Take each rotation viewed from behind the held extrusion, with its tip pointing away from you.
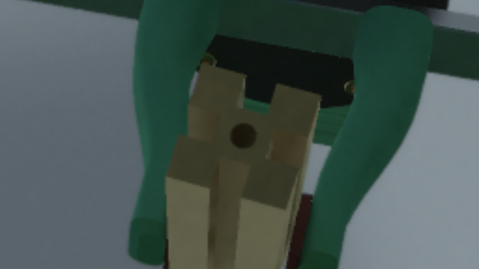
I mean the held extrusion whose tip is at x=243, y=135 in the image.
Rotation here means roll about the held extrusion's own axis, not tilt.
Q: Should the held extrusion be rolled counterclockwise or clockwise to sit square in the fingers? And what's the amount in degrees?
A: clockwise, 5°

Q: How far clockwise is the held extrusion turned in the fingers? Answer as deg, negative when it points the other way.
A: -5
